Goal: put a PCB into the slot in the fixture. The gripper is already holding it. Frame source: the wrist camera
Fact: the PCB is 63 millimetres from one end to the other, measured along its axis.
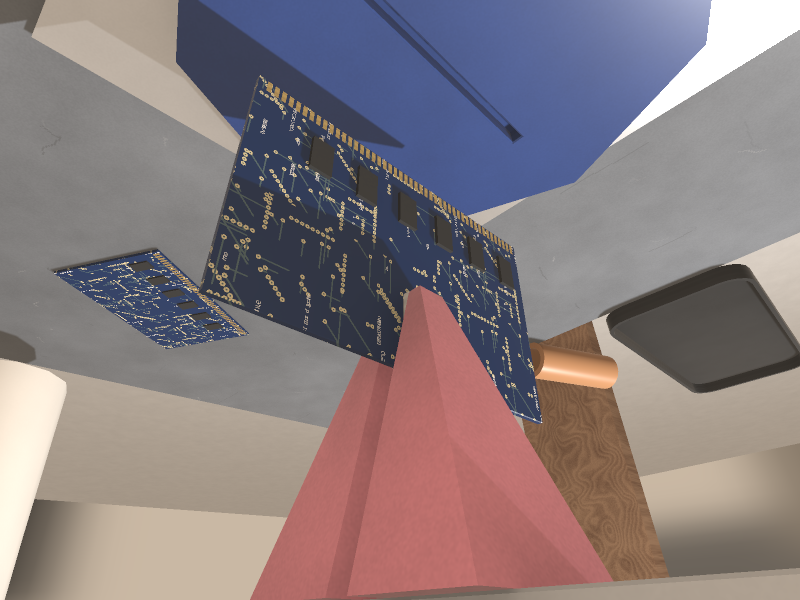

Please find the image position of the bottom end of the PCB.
[408, 178]
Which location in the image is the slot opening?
[428, 54]
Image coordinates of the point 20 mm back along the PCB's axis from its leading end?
[408, 229]
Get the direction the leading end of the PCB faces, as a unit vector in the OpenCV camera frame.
[0.00, -0.83, 0.56]
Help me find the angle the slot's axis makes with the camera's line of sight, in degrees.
32
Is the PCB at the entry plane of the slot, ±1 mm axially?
no
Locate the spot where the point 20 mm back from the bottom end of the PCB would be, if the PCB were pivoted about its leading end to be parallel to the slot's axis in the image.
[413, 230]
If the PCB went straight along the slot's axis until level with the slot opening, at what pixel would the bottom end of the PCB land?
[399, 93]
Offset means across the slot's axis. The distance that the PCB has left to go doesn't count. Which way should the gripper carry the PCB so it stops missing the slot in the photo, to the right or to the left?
It should carry it to the right.
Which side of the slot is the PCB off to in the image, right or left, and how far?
Left, 10.8 mm
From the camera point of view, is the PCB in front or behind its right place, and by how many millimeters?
Behind, 12.2 mm
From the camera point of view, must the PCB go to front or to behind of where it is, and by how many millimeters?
To front, 12.2 mm
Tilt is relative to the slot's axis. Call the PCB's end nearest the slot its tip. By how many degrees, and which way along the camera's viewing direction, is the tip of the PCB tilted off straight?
3° away from the camera
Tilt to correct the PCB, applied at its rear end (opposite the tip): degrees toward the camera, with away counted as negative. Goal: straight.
-3°
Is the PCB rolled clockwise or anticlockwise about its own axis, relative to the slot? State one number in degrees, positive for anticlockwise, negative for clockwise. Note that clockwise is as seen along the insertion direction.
4
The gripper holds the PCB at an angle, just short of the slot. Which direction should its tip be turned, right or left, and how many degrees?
Left, 3 degrees
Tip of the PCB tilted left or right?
Right
